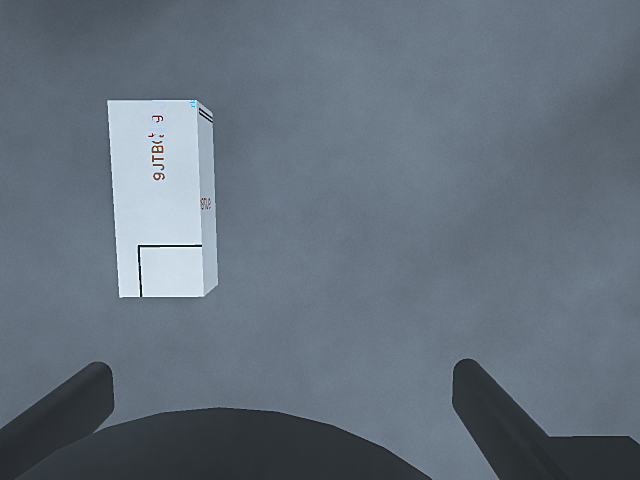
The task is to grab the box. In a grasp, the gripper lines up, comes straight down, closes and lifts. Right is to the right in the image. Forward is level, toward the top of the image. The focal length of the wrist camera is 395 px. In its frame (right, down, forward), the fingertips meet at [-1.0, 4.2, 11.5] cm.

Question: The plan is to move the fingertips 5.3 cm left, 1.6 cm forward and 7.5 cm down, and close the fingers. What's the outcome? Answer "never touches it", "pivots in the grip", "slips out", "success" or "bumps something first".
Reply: success

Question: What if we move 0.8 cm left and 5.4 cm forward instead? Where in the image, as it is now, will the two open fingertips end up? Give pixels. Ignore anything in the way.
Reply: [75, 200] and [427, 198]

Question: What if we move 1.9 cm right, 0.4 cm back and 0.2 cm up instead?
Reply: [180, 402] and [518, 399]

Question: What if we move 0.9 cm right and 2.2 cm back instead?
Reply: [149, 459] and [476, 456]
